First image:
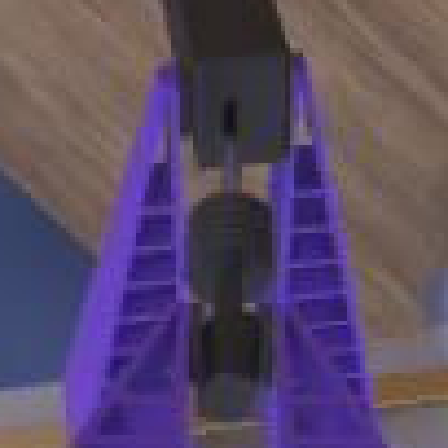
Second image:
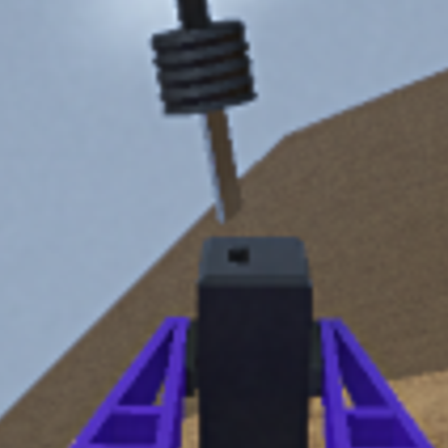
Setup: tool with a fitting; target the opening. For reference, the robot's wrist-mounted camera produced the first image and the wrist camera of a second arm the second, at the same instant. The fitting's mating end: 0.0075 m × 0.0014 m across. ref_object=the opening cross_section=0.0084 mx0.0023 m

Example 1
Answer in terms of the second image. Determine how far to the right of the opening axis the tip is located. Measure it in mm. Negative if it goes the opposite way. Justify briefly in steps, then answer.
Tip at (230, 216), opening at (238, 255)
Gap along the axis ≈ 5.9 mm
Pushed straight in, it lands at (230, 258)
Its miss has a component of 8.2 px to the left
Scale that way ≈ 7.24 px/mm
Offset = 8.2 / 7.24 = 1.1 mm
Answer: -1.1

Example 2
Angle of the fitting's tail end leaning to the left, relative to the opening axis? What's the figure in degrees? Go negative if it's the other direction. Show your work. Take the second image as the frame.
Tip at (230, 216)
20 mm back along its center line: (204, 72)
If it were straight, that would be at (231, 70)
The difference has a component of 26.5 px to the left
At about 7.55 px/mm, that's 26.5 / 7.55 = 3.5 mm
Its tail end leans asin(3.5 / 20) = 10° that way, so its tip points to the right
Answer: 10
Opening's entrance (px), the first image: (231, 120)
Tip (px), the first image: (230, 154)
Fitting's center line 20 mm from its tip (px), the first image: (229, 246)
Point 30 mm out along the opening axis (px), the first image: (266, 255)
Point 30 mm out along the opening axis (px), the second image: (239, 38)
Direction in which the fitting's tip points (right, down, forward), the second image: [0.16, 0.93, 0.33]
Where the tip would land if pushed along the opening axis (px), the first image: (224, 129)
